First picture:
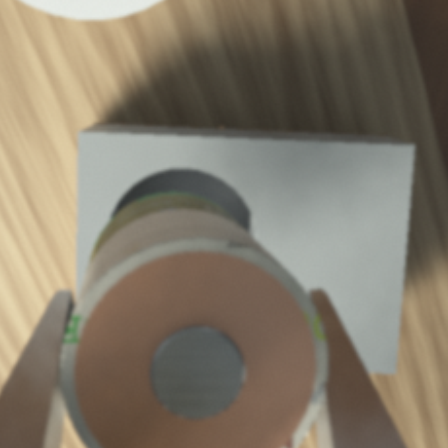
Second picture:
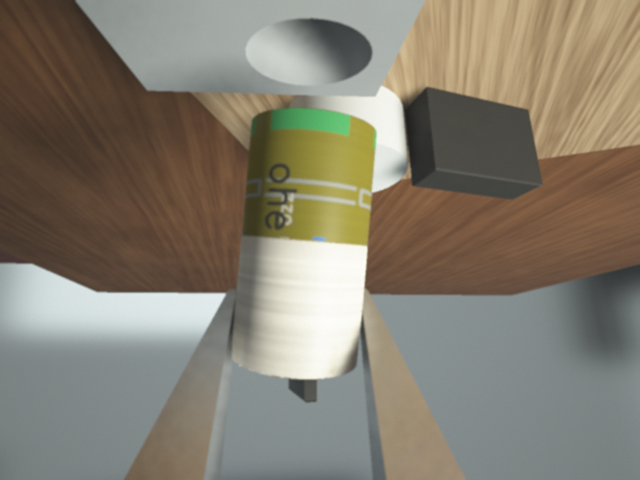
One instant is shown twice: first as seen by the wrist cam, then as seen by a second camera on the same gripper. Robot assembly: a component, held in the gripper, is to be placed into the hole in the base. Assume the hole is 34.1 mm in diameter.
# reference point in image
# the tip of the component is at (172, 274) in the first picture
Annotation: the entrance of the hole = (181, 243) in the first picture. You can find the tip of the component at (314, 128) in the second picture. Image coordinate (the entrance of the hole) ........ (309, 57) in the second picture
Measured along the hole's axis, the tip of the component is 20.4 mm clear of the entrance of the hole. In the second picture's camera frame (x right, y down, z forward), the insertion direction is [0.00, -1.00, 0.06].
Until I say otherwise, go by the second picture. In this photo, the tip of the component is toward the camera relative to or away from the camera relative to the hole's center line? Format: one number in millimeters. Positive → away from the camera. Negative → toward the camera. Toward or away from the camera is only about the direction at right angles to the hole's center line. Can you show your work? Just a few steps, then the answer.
The second picture: tip at (314, 128), hole at (309, 57)
The first picture: tip at (172, 274), hole at (181, 243)
Let g be the gap along the axis, d the offset away from the second picture's camera, and s the offset to the right in the second picture
s ≈ 1.4 mm
In the second picture it looks 17.1 mm out along the axis: 0.88 g + 0.48 d = 17.1
In the first picture it looks 6.3 mm out along the axis: 0.22 g - 0.97 d + 0.14 s = 6.3
Solving: g = 20.3 mm, d = -1.7 mm
=> -1.7
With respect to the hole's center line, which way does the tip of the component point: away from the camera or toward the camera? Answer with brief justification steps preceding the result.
If it were straight, the component would be seen about 71° from end-on
It's seen about 74° from end-on
Its tail end leans 74 - 71 = 3° away from the camera, so its tip points toward the camera
=> toward
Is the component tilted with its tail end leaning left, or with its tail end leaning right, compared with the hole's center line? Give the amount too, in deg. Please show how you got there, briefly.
Tip at (314, 128)
50 mm back along its center line: (298, 316)
If it were straight, that would be at (314, 319)
The difference has a component of 16.9 px left
At about 3.83 px/mm, that's 16.9 / 3.83 = 4.4 mm
Its tail end leans asin(4.4 / 50) = 5° that way, so its tip points right
=> left, 5°
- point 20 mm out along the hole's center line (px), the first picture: (179, 264)
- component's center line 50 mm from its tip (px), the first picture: (190, 345)
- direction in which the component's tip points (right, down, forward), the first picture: [-0.12, -0.10, 0.99]
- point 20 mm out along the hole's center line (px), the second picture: (309, 129)
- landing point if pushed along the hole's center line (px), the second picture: (314, 53)
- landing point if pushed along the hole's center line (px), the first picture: (175, 251)
